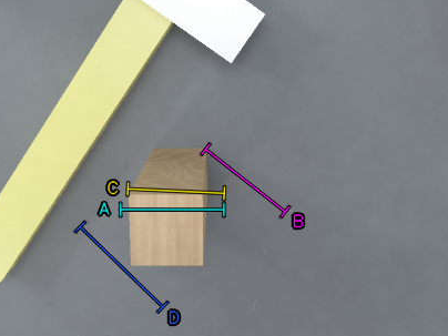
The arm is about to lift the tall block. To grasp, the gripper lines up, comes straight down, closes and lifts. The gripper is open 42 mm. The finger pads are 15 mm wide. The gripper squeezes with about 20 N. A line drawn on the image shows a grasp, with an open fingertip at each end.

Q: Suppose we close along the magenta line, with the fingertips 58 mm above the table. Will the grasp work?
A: No.
